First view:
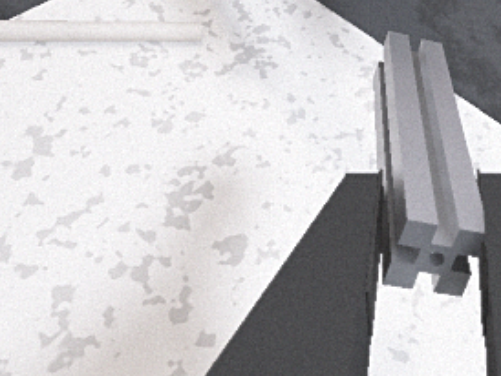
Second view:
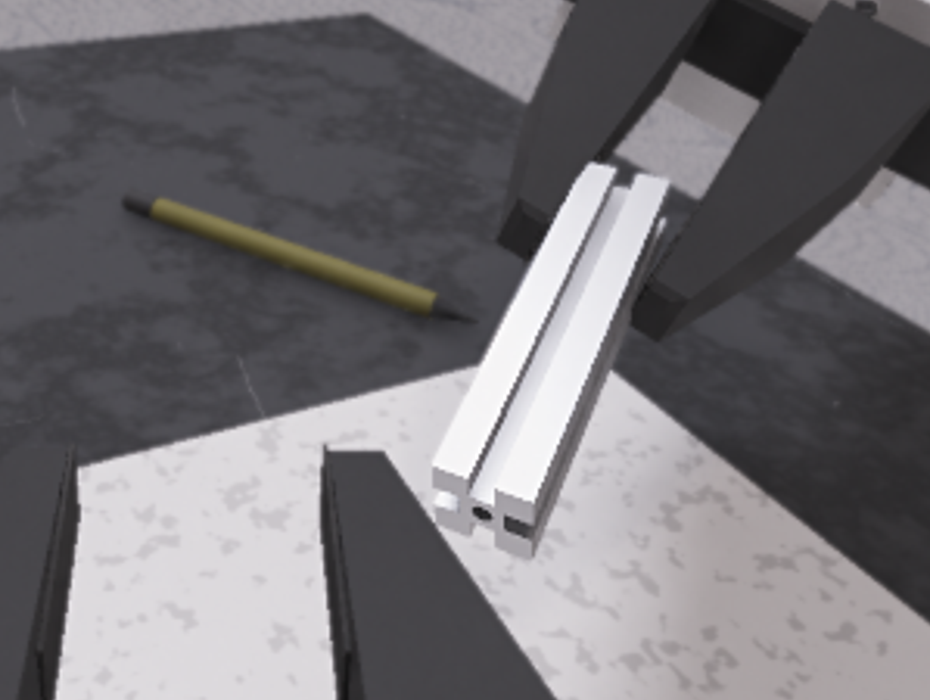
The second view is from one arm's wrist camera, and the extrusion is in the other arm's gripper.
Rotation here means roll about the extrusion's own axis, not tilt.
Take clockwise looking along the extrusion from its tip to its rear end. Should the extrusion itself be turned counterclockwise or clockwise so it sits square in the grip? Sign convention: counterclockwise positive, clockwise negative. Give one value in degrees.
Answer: -18
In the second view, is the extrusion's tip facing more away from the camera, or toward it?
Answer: toward
